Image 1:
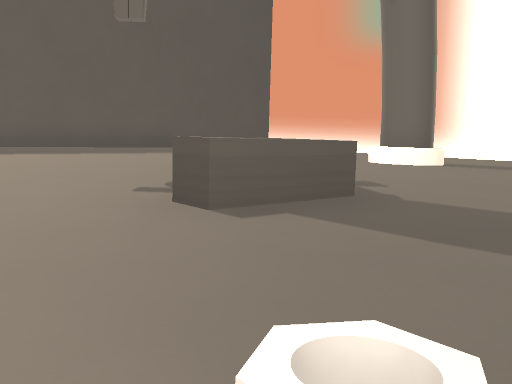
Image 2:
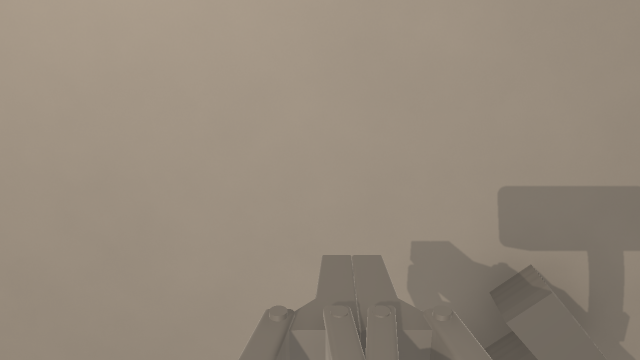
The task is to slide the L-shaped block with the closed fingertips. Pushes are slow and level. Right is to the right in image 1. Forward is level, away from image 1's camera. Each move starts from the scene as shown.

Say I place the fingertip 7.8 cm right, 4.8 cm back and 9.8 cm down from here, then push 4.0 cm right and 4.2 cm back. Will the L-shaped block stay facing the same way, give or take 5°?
No

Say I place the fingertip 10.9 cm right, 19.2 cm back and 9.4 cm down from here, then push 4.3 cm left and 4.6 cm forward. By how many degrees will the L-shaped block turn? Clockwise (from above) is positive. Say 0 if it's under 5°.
20

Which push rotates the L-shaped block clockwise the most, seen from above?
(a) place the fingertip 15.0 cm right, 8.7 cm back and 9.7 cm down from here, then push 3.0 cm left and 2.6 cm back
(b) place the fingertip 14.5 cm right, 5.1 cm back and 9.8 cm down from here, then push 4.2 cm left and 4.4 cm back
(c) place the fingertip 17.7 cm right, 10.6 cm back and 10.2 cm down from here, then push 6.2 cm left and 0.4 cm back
(a)

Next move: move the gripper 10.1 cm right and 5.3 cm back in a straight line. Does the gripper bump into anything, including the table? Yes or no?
No

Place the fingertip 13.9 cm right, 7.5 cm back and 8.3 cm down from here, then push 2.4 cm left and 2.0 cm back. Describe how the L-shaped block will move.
It slides along with almost no turn.

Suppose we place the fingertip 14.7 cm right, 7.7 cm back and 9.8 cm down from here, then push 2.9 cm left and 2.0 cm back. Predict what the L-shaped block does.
It slides along with almost no turn.

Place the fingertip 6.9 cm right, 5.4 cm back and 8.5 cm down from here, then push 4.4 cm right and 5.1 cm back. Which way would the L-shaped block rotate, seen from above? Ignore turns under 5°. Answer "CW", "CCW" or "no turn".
CW

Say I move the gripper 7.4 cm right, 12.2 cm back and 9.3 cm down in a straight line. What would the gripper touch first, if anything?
The L-shaped block

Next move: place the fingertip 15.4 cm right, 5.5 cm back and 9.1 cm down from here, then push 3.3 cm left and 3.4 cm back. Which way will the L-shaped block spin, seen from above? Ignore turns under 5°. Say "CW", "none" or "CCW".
none

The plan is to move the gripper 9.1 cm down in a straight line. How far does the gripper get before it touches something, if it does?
All the way

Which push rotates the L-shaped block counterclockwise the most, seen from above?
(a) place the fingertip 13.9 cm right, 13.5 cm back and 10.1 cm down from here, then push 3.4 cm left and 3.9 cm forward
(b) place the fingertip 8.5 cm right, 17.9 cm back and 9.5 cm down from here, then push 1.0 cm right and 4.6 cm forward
(a)
